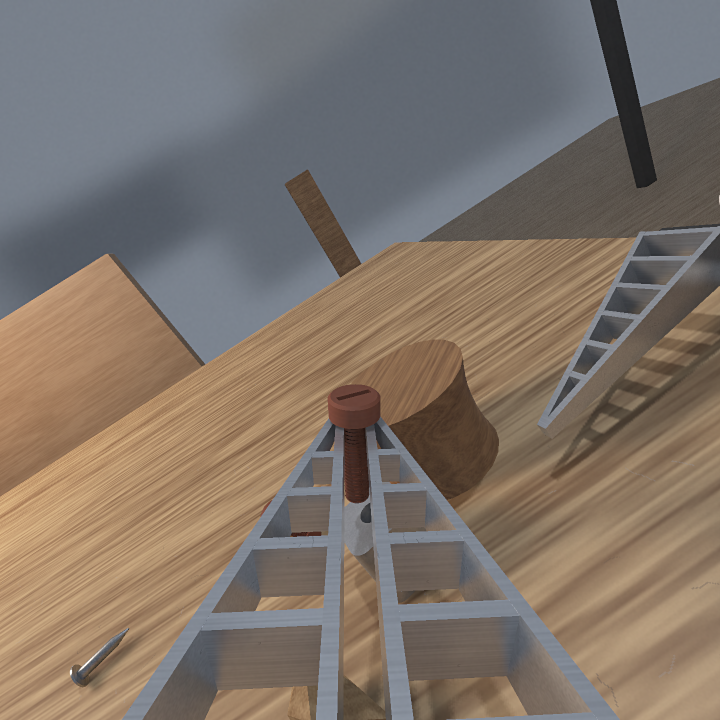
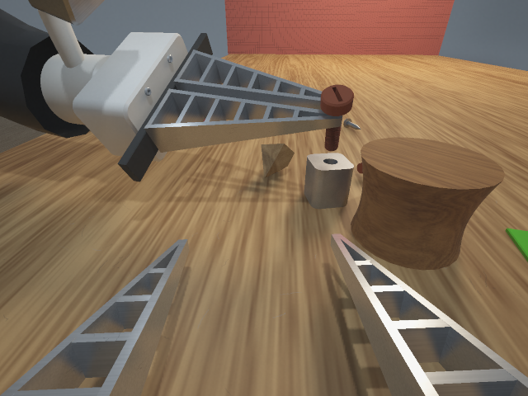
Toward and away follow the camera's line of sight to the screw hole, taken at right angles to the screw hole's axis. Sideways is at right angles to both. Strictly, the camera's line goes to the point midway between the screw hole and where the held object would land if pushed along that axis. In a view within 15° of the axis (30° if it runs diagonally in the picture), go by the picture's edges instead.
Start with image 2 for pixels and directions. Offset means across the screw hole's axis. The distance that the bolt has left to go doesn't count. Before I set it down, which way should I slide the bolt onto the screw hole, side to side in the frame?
Right

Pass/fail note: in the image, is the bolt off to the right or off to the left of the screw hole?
Off to the left

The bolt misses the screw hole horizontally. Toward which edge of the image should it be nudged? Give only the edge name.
right

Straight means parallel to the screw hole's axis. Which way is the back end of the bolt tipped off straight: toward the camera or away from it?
The back end is tipped toward the camera.

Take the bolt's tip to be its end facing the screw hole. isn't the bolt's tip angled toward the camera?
no

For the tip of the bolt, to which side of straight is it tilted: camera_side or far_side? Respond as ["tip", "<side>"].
["tip", "far_side"]
